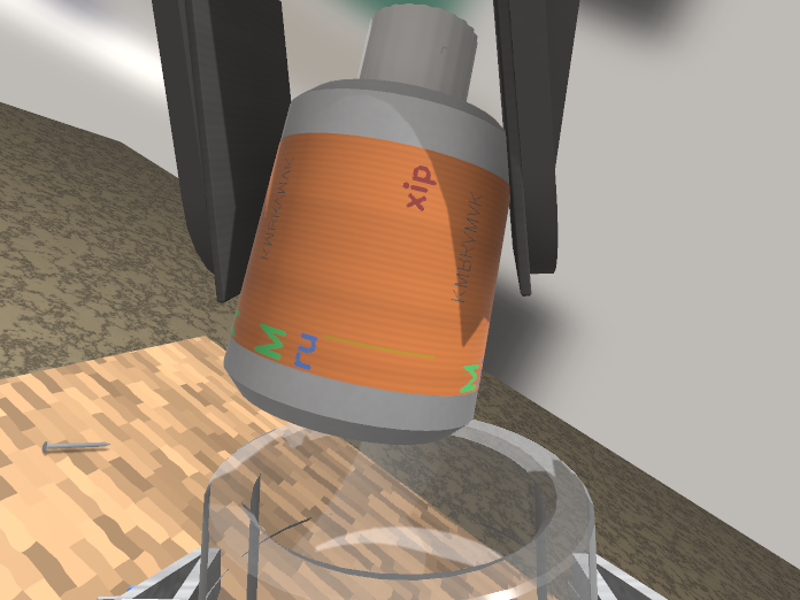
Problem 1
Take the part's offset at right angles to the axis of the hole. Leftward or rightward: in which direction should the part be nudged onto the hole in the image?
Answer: Rightward
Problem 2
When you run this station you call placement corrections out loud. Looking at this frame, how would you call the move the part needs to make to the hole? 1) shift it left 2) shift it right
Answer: 2
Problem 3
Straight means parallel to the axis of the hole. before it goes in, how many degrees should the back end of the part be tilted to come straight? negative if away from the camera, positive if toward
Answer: +3.0°
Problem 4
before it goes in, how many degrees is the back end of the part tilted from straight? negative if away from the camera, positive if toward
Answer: -3.0°
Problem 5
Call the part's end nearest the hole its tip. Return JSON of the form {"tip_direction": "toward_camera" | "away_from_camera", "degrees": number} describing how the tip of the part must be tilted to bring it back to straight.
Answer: {"tip_direction": "away_from_camera", "degrees": 3.0}
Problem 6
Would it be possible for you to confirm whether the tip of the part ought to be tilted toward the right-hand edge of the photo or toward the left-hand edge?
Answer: It ought to be tilted toward the right-hand edge.
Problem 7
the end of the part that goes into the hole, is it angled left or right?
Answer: left
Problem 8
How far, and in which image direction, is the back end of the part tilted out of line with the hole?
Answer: 11.2° to the right
